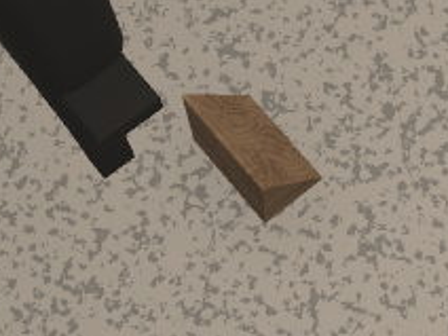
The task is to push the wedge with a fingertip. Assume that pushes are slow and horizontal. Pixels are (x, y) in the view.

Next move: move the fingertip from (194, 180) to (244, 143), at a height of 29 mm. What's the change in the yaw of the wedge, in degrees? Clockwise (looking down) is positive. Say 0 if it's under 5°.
0
